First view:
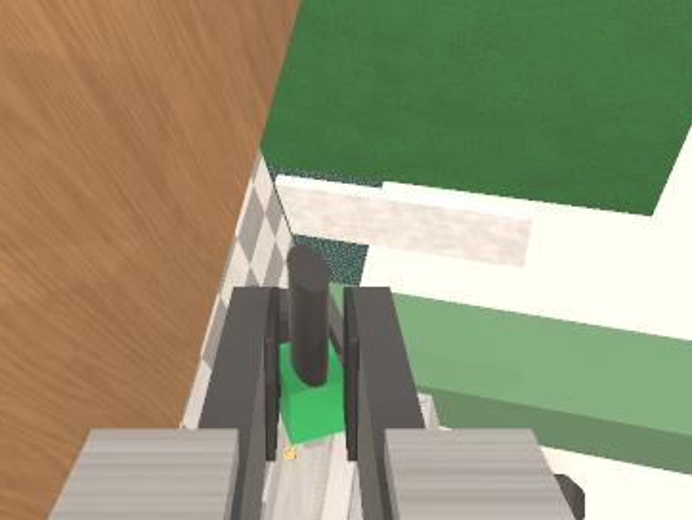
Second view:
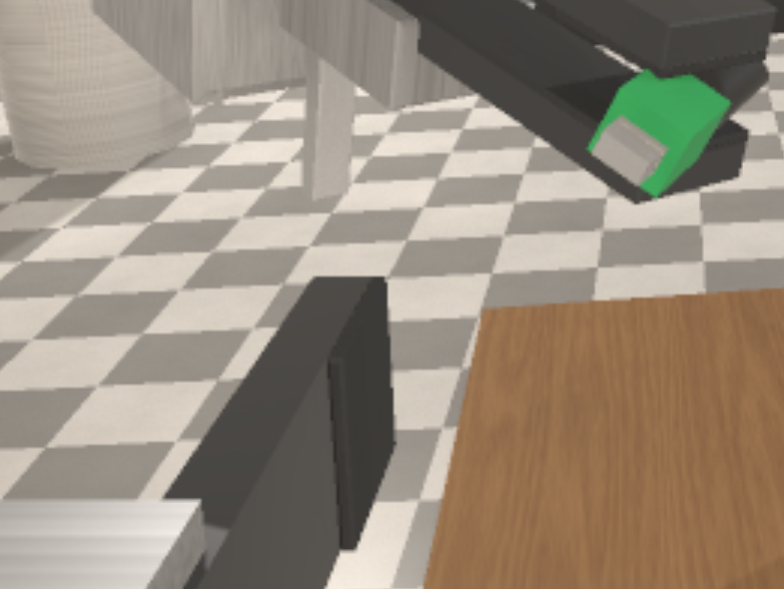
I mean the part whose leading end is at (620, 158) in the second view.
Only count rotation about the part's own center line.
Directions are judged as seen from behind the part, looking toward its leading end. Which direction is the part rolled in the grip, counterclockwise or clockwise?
counterclockwise

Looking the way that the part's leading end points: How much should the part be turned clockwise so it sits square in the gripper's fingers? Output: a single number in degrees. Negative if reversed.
18
